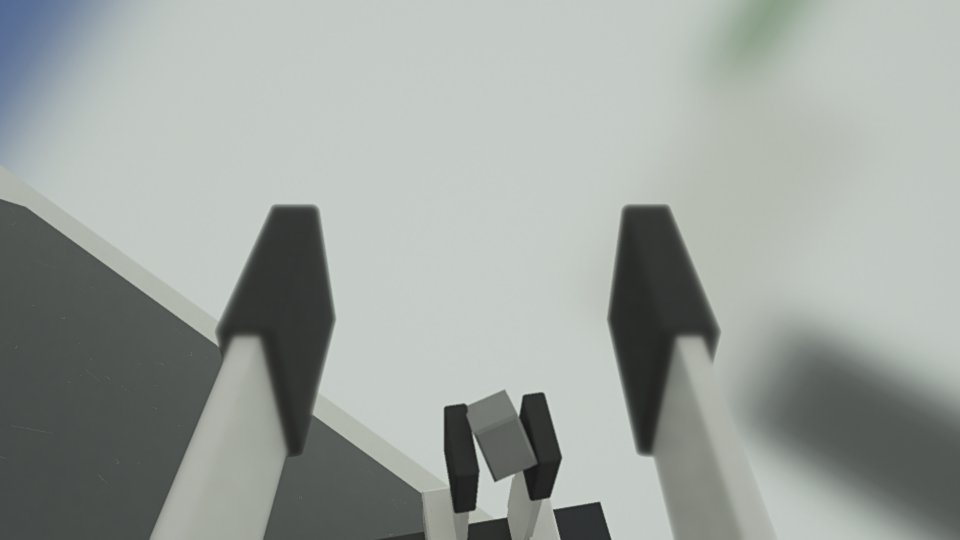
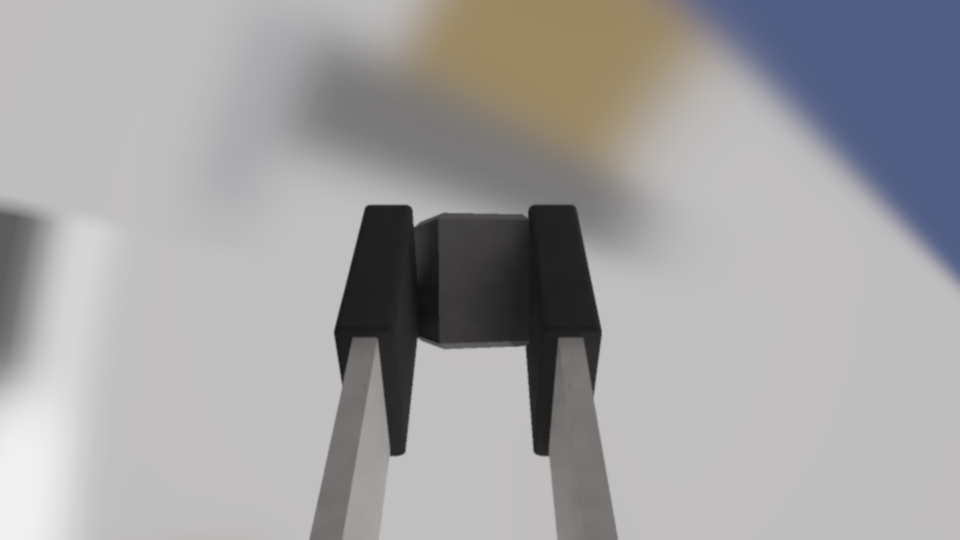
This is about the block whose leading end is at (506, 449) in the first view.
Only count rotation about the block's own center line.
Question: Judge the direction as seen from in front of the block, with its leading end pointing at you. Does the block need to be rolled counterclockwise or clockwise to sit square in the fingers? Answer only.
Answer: Clockwise
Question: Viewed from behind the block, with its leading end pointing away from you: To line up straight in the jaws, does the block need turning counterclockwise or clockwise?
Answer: Counterclockwise
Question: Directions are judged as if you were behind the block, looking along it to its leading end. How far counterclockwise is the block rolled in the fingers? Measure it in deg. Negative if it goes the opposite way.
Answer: -17
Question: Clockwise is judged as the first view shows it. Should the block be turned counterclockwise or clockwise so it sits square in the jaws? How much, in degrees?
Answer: Clockwise, 17°
